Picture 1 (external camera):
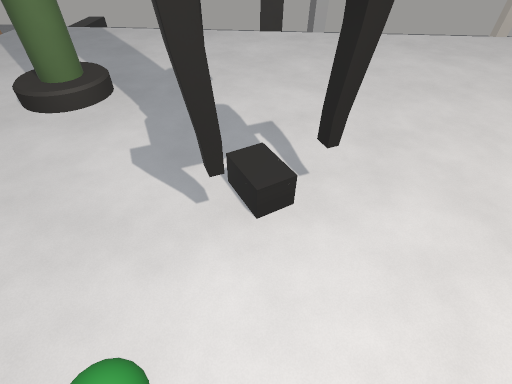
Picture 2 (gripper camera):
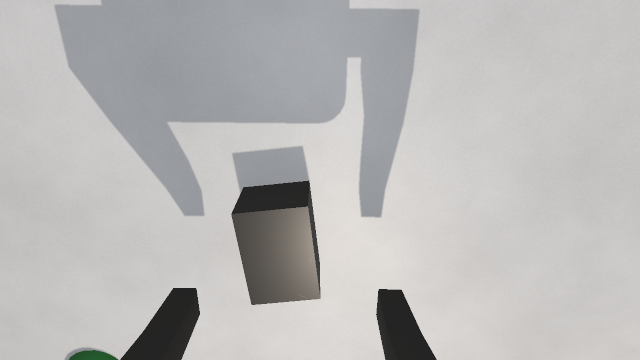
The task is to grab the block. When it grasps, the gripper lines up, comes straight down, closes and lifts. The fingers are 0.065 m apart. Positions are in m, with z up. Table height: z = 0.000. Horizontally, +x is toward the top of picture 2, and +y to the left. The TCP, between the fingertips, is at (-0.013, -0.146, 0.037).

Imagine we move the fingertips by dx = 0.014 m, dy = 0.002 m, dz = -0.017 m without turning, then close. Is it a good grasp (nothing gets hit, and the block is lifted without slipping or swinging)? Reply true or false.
true

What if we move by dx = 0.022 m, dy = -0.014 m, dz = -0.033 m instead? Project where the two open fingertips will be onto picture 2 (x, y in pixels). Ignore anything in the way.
(247, 206) and (401, 207)

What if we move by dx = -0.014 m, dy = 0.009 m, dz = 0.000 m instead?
(178, 332) and (350, 332)
